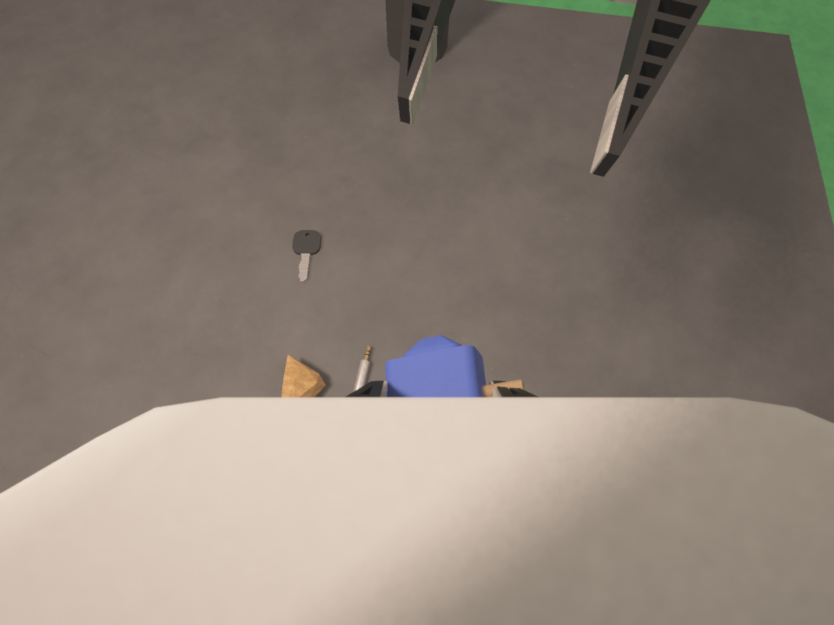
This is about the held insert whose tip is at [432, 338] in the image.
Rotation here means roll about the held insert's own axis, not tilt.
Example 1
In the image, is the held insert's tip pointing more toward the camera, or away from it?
Away

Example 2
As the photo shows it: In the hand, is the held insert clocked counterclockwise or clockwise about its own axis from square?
Counterclockwise
